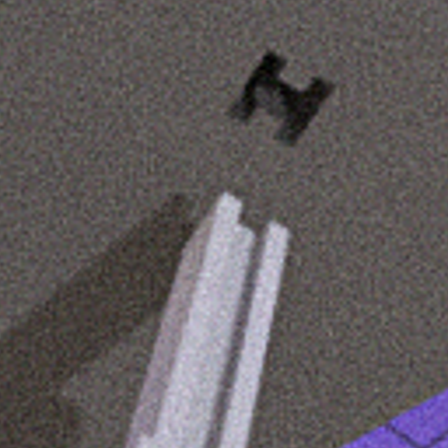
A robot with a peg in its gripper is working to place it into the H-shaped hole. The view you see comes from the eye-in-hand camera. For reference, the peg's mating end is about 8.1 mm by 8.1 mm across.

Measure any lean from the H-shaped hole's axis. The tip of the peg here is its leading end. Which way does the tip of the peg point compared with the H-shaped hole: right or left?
Right
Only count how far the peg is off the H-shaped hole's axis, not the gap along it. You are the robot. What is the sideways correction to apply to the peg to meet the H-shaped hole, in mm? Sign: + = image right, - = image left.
+5.7 mm
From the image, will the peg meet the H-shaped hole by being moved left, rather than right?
No
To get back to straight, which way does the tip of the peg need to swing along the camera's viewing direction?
Toward the camera
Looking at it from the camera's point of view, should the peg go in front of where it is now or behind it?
front
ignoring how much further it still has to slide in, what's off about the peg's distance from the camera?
it's too far
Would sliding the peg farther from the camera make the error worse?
Yes
